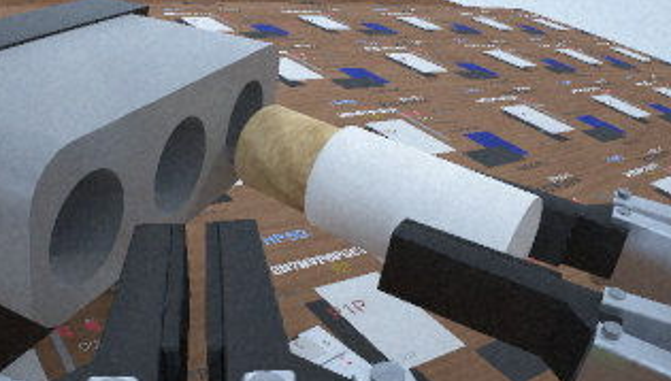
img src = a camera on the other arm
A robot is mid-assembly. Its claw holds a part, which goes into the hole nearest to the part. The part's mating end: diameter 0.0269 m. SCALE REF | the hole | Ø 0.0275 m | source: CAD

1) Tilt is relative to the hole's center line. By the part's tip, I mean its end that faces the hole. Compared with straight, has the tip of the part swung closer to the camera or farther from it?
farther
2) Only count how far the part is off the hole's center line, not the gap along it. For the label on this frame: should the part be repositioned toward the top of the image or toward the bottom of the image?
Top
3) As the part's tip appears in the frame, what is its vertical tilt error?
Tip tilted up
